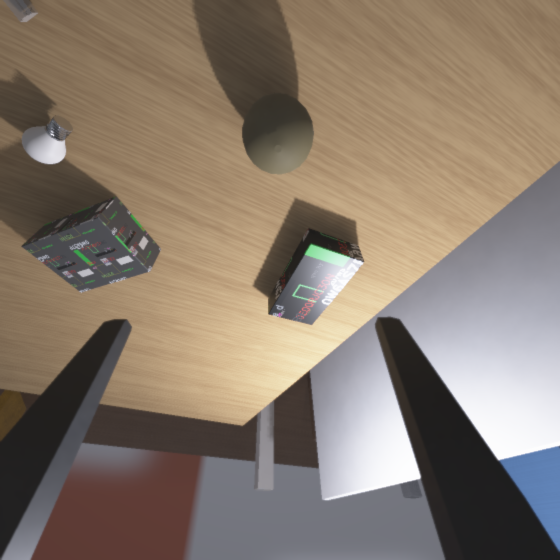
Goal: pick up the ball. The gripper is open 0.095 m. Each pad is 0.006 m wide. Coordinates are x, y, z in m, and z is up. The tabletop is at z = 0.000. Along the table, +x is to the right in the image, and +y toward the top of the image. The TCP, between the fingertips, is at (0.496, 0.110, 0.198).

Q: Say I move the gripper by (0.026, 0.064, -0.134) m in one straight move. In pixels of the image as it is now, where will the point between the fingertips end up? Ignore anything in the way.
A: (305, 65)

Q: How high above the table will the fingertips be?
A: 0.064 m

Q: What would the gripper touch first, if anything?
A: Nothing
